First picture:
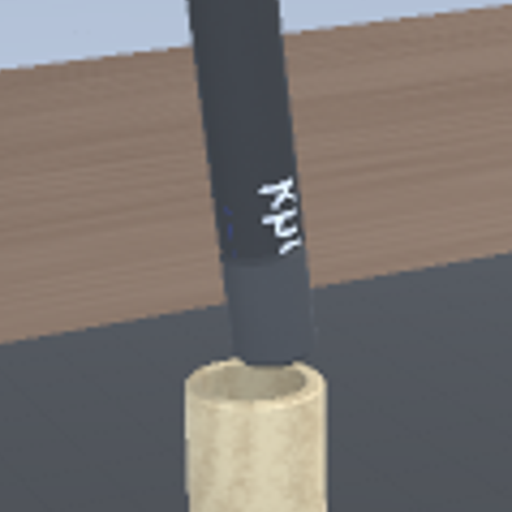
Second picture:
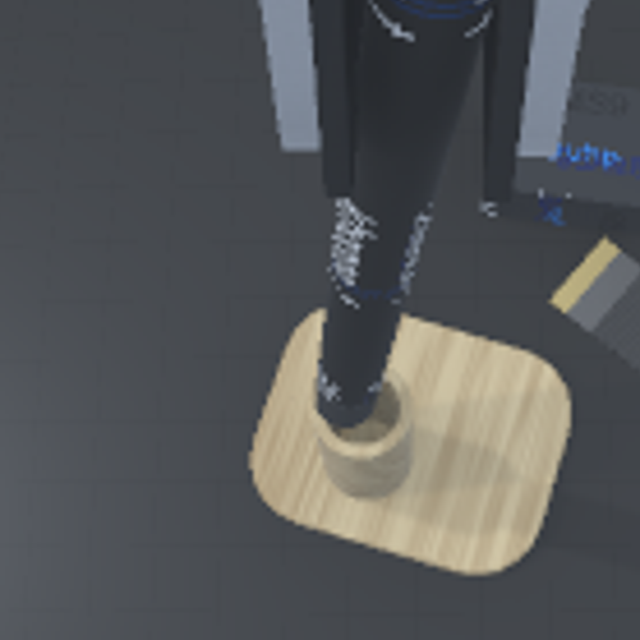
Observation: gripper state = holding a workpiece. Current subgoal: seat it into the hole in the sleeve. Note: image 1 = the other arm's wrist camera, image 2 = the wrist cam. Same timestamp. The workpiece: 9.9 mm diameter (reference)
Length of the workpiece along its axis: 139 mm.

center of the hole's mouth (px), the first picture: [253, 381]
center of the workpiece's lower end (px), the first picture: [275, 355]
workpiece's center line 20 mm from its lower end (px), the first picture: [255, 191]
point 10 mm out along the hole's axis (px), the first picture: [251, 300]
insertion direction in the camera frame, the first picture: [0.05, 0.92, 0.38]
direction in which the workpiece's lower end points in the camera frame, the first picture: [0.14, 0.90, 0.41]
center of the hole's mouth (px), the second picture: [361, 407]
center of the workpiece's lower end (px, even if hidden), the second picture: [345, 399]
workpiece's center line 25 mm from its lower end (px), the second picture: [354, 352]
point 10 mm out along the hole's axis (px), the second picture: [359, 390]
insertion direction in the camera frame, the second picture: [-0.01, 0.26, 0.97]
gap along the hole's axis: 3.0 mm
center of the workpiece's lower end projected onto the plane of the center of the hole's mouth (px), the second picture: [345, 404]
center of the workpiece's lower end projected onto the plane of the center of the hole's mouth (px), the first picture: [275, 379]

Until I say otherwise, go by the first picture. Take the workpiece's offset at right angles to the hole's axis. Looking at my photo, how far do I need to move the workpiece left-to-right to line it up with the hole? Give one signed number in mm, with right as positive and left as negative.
-2.6 mm

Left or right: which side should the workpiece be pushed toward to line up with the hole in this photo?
left

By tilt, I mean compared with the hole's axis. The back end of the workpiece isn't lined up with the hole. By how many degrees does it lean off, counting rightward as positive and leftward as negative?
-5°

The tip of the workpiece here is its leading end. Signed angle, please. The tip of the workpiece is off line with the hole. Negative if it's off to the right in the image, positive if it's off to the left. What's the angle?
-5°

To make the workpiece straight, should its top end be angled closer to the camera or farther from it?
It should be angled farther from the camera.

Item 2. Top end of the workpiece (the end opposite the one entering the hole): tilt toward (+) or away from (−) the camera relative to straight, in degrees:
2°

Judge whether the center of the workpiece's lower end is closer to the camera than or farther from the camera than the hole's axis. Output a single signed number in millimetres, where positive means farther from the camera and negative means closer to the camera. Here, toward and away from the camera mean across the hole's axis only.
0.6
